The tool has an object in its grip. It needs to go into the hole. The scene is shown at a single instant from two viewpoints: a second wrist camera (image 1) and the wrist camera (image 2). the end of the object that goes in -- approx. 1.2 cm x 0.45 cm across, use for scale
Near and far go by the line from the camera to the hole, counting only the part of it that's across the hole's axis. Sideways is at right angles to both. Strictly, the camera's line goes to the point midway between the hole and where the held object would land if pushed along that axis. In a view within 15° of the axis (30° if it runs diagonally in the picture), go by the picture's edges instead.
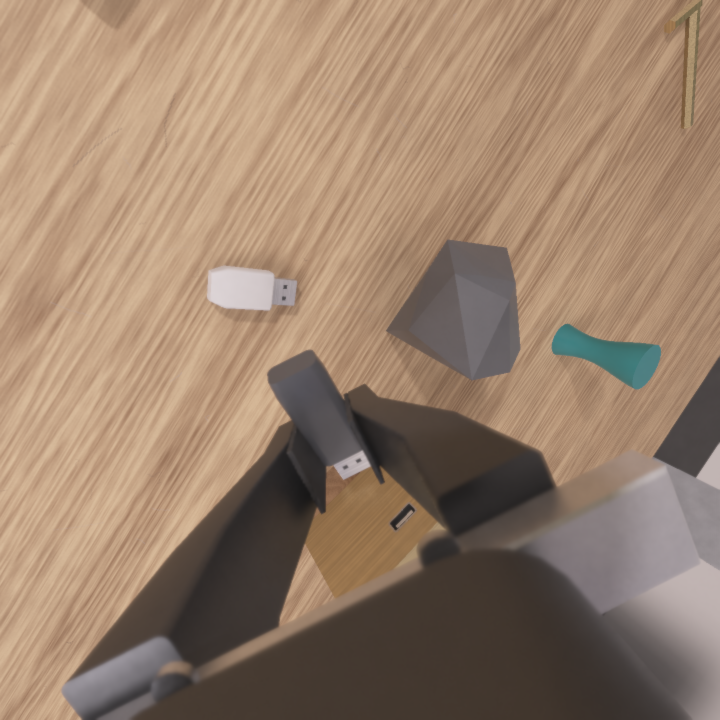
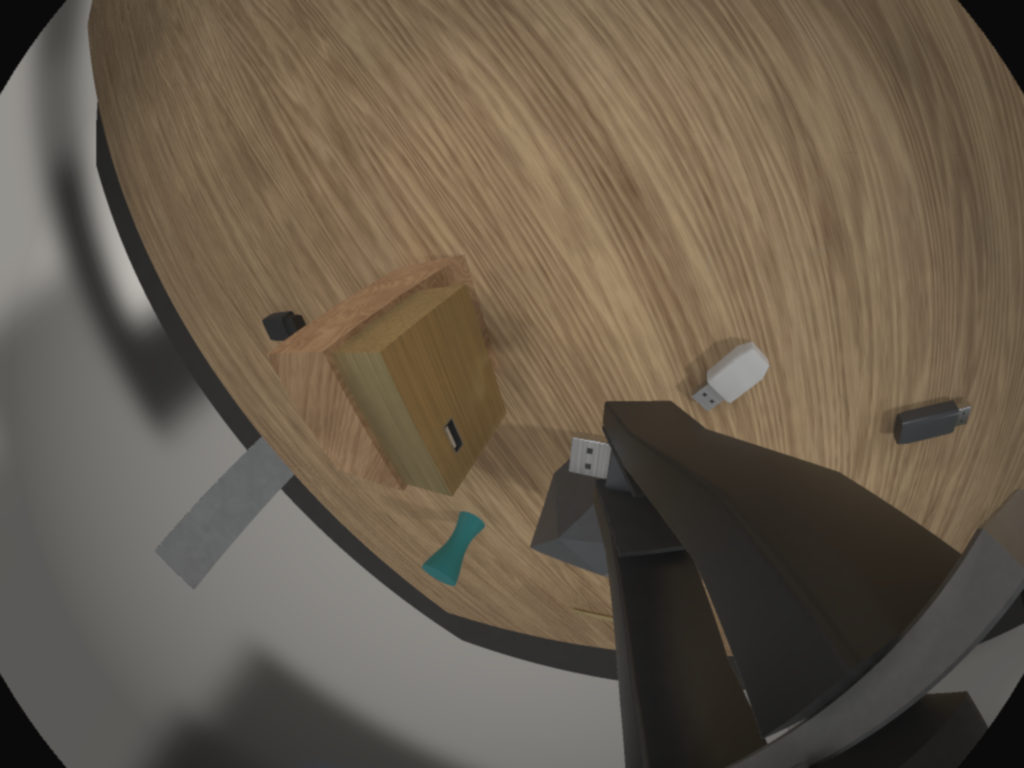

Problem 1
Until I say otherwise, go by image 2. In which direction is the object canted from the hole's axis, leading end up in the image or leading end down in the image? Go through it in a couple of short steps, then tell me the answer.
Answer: Leading end at x=572, y=451
10 mm back along its center line: x=604, y=457
If it were straight, that would be at x=604, y=454
The difference has a component of 2.8 px down in the image
At about 3.41 px/mm, that's 2.8 / 3.41 = 0.8 mm
Its rear end leans asin(0.8 / 10) = 5° that way, so its leading end points up in the image
So: Up
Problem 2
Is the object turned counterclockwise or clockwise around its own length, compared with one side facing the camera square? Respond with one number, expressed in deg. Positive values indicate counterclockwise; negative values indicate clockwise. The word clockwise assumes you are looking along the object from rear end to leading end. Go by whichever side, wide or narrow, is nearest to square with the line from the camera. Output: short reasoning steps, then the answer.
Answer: Across its leading end, its midline runs from x=570, y=468 to x=573, y=433
Square to the camera, that would run from x=568, y=470 to x=576, y=431
So it's rolled about 31° counterclockwise
So: 31
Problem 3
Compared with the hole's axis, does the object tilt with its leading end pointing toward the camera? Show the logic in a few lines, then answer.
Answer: Leading end at x=572, y=451
10 mm back along its center line: x=604, y=457
If it were straight, that would be at x=604, y=454
The difference has a component of 0.7 px away from the camera
At about 0.72 px/mm, that's 0.7 / 0.72 = 1.0 mm
Its rear end leans asin(1.0 / 10) = 6° that way, so its leading end points toward the camera
So: Yes
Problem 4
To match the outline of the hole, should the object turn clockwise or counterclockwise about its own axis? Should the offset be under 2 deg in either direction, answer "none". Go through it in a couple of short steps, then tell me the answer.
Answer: Across its leading end, its midline runs from x=570, y=468 to x=573, y=433
Matched to the hole, that would run from x=572, y=464 to x=572, y=437
So it's rolled about 17° clockwise
So: Counterclockwise
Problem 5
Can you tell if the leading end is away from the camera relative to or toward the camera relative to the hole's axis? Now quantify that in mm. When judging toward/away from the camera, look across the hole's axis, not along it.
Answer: 0.0 mm
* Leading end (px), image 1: x=356, y=468
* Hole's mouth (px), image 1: x=402, y=516
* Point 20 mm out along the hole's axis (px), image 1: x=383, y=496
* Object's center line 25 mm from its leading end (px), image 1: x=328, y=425
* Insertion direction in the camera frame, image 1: [0.46, 0.66, 0.59]
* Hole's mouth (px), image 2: x=453, y=435
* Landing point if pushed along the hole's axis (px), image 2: x=453, y=436
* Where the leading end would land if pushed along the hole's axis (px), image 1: x=402, y=516
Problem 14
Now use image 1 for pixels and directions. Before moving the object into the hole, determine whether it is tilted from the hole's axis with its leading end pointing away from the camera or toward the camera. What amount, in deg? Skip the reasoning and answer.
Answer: 0 deg
